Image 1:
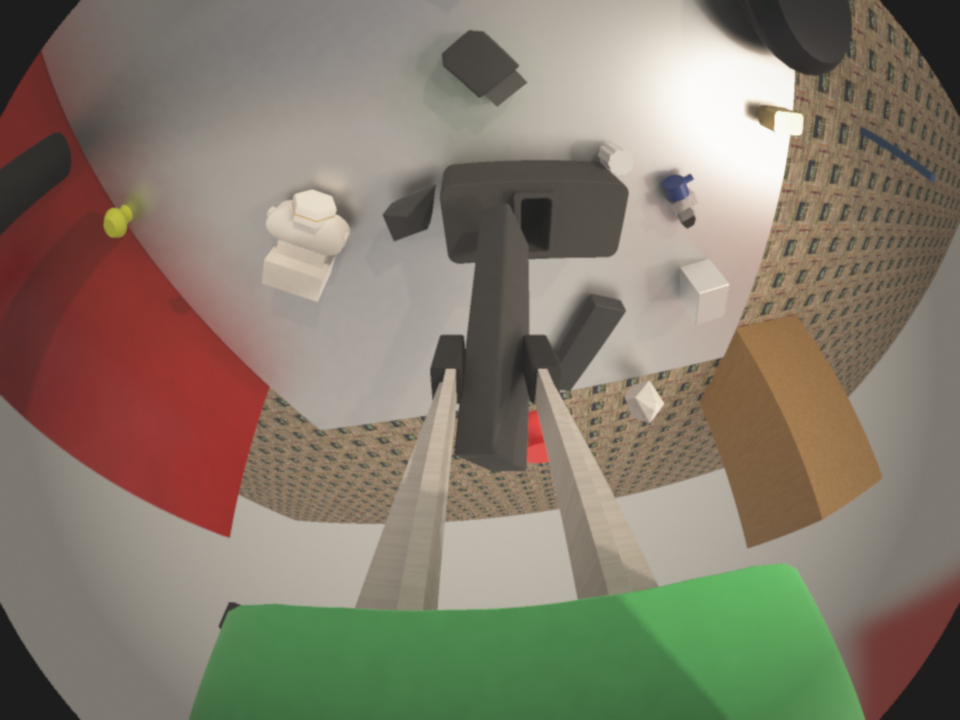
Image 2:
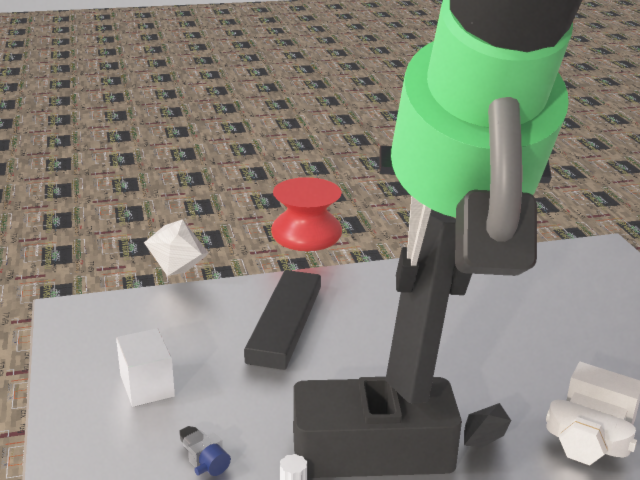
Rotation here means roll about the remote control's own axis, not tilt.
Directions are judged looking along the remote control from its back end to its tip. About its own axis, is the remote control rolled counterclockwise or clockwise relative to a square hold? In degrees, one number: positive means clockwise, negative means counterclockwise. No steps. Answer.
-24
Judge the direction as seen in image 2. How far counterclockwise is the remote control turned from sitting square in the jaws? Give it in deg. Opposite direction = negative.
24
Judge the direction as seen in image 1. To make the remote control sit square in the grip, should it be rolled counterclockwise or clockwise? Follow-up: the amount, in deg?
24 degrees clockwise
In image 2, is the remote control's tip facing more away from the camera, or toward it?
Away
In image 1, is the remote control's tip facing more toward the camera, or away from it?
Away
